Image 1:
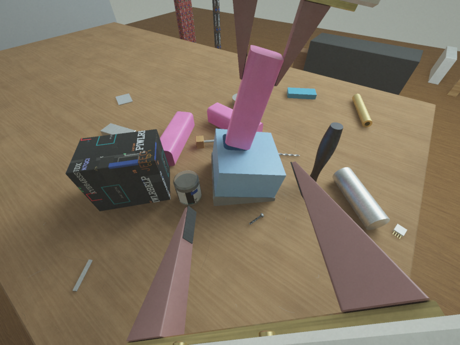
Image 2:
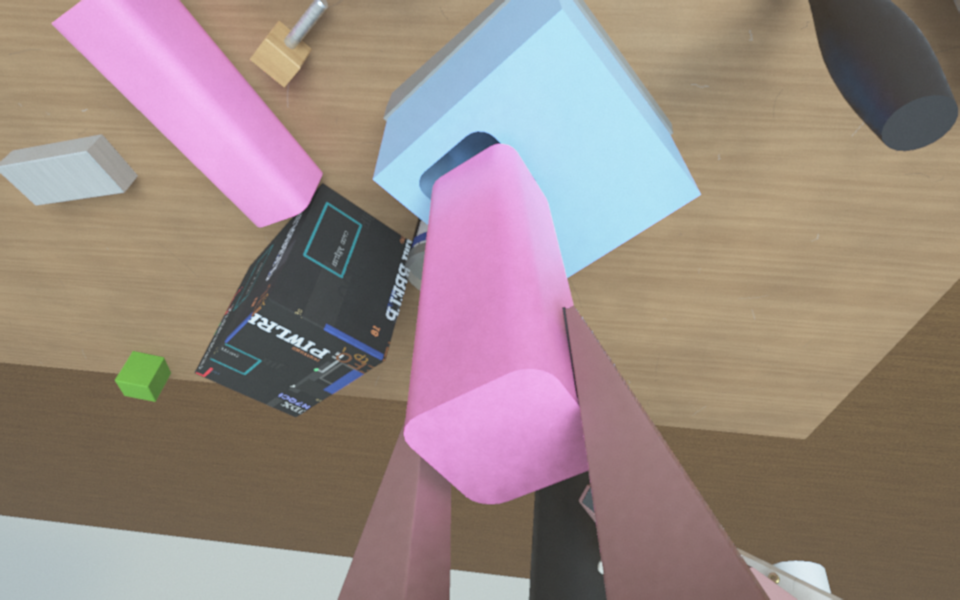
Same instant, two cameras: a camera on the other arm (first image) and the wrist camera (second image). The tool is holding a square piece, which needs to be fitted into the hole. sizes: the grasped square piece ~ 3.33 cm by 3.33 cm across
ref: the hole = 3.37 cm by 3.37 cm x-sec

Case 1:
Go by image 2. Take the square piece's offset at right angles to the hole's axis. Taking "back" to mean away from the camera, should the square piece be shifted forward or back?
forward
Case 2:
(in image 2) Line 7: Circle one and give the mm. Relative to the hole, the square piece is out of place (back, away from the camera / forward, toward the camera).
Back, away from the camera, 2.1 mm
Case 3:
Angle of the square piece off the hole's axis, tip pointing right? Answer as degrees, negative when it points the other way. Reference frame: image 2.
-1
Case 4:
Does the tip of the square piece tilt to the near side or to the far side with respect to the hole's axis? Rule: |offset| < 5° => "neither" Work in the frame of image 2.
far side
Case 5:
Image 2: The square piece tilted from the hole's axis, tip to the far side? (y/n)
yes
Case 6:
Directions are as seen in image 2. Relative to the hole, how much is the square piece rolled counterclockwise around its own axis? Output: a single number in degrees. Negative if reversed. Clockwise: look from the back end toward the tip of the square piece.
-10
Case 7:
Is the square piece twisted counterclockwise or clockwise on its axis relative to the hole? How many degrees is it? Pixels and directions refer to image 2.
10° clockwise
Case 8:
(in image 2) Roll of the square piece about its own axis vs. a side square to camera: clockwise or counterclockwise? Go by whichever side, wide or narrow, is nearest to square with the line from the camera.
counterclockwise
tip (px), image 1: (238, 140)
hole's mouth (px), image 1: (235, 142)
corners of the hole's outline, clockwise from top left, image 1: (222, 133), (245, 135), (249, 151), (224, 149)
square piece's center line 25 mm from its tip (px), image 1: (243, 124)
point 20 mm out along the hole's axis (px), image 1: (238, 130)
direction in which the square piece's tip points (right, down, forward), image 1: [-0.24, 0.72, 0.65]
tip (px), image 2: (490, 200)
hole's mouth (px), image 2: (477, 185)
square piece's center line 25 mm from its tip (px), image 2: (493, 236)
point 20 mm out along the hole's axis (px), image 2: (478, 218)
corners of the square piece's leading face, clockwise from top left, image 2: (424, 187), (507, 136), (555, 212), (476, 256)
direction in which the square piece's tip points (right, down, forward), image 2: [-0.02, -0.60, 0.80]
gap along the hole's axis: 6.3 mm
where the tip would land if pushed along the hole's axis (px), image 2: (490, 190)
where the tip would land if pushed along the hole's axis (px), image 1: (237, 144)
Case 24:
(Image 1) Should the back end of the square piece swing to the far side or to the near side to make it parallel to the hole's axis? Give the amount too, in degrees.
6° to the near side
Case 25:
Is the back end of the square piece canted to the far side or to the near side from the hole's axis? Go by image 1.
far side
